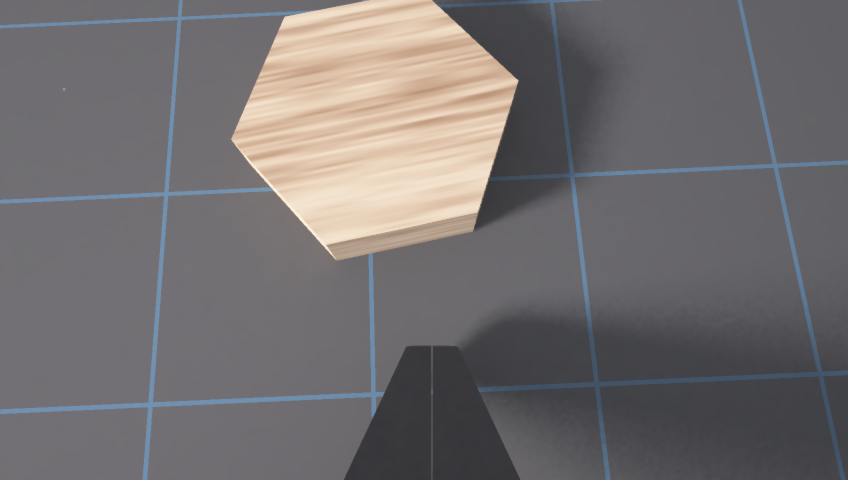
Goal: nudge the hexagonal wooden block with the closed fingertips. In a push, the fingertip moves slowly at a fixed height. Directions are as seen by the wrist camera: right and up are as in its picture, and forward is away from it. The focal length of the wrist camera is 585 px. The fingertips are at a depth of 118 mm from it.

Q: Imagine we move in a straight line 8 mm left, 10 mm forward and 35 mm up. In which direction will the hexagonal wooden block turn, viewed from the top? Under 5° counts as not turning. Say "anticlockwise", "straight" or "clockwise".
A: straight
